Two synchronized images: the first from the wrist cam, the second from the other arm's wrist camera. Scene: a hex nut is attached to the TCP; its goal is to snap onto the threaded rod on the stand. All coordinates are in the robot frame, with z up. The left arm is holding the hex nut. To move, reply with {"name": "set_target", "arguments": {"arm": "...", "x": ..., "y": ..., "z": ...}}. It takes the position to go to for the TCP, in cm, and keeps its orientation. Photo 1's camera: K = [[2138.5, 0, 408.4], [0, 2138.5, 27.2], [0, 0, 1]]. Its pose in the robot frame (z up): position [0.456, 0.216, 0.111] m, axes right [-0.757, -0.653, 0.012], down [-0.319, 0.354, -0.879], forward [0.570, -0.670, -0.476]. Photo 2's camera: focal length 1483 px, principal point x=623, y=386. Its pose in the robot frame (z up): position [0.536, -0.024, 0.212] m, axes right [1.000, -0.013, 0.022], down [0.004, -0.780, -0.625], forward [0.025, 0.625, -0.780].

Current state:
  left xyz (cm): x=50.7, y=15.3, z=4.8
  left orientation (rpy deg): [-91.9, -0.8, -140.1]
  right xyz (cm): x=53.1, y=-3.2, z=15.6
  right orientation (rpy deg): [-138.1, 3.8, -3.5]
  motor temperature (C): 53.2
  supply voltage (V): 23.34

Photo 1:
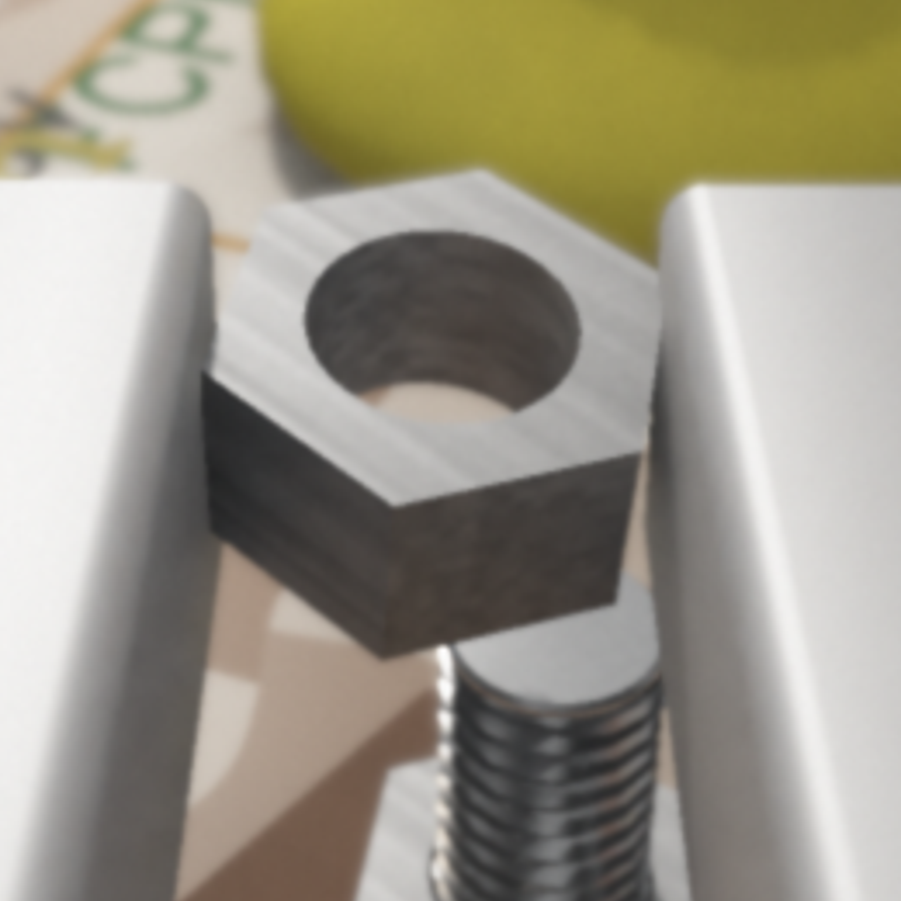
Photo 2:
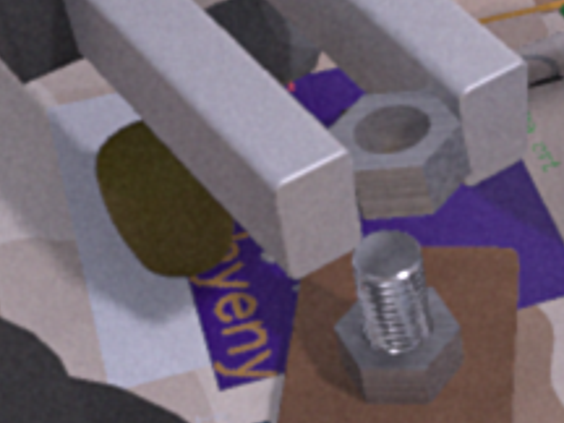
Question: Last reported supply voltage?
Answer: 23.34 V
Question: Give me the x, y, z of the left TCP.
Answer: x=50.7, y=15.3, z=4.8
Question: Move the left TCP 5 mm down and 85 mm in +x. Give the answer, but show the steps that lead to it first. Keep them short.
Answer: Now at x=50.7, y=15.3, z=4.8
Move by x=8.5, y=0.0, z=-0.5
x: 50.7 + 8.5 = 59.2
y: 15.3 + 0.0 = 15.3
z: 4.8 - 0.5 = 4.3
Final answer: {"name": "set_target", "arguments": {"arm": "left", "x": 59.2, "y": 15.3, "z": 4.3}}
